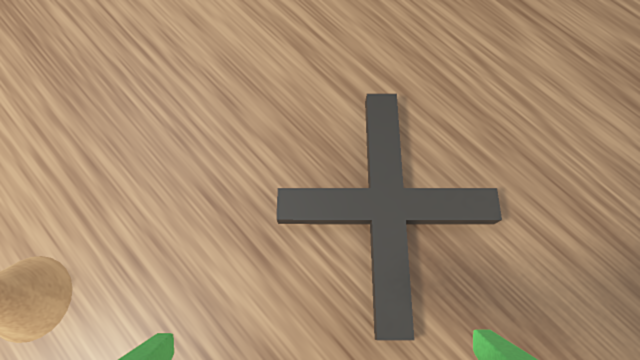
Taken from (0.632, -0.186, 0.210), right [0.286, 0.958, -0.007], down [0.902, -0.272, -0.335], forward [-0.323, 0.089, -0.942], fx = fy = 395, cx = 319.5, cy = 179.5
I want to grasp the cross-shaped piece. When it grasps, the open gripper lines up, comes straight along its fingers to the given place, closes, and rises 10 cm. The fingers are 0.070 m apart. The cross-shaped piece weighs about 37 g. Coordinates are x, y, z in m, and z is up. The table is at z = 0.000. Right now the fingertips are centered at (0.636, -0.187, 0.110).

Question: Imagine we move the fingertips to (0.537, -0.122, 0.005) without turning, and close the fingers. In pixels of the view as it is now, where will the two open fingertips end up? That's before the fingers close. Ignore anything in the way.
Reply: (321, 122) and (442, 120)

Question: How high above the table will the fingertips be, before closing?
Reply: 0.005 m

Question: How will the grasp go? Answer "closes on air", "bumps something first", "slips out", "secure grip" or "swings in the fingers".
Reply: secure grip

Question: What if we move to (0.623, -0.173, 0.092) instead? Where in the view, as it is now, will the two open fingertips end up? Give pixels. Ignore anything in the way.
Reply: (236, 278) and (475, 275)

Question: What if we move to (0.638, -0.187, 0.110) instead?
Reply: (175, 351) and (476, 347)
